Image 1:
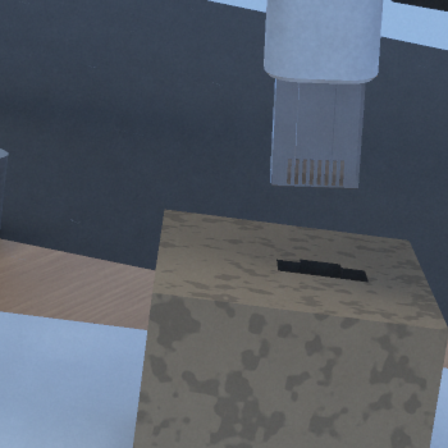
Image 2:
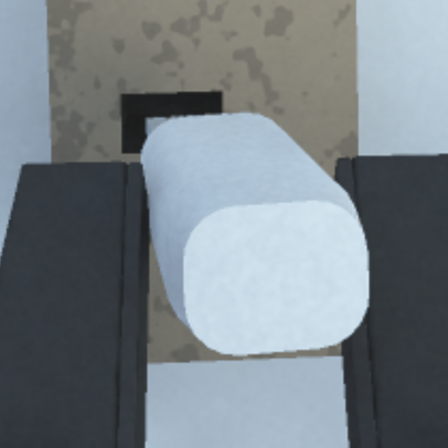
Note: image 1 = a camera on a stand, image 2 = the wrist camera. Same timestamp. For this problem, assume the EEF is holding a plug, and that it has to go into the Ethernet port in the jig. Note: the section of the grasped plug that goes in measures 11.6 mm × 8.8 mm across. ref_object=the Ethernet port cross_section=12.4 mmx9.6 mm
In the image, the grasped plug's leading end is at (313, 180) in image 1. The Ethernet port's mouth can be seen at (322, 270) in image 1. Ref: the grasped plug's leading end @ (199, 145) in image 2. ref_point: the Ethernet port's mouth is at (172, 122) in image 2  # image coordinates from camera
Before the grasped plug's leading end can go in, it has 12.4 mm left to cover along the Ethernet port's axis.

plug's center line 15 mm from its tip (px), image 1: (320, 72)
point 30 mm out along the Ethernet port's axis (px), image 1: (354, 52)
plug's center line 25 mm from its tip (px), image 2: (229, 196)
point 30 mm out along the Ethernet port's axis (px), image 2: (173, 222)
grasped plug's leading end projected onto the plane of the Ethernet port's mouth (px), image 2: (196, 110)
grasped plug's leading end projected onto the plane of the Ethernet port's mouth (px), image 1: (300, 270)
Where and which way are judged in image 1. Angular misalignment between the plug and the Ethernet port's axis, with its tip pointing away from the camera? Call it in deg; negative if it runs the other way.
9
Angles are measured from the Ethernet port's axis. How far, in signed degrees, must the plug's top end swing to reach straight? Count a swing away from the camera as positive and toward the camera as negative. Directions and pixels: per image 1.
+9°
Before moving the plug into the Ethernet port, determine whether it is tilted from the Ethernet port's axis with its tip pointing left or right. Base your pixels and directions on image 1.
right
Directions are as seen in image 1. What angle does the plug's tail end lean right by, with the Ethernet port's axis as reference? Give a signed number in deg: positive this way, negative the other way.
-4
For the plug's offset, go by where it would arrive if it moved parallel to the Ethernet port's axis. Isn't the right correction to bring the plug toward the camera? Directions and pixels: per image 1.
No
